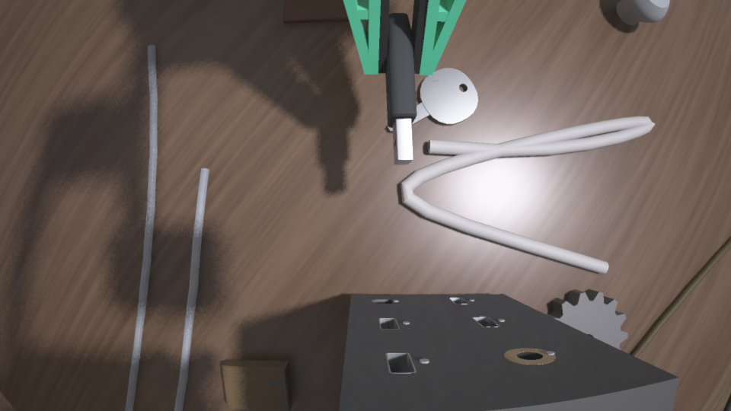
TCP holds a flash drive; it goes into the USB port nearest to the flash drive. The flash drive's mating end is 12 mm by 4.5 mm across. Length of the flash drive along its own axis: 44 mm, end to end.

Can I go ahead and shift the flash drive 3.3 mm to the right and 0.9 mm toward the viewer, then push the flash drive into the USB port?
Not yet. That move goes the wrong way. Tilt the flash drive's back end 3° to the right and 3° away from the viewer, pivoting on its tip. Move the flash drive 3.3 mm to the left and 0.9 mm toward the viewer. Then slide it straight in.

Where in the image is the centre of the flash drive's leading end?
x=403, y=162

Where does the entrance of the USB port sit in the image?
x=388, y=323

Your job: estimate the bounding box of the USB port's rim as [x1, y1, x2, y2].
[379, 318, 398, 328]

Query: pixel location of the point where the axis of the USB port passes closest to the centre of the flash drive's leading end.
x=391, y=162
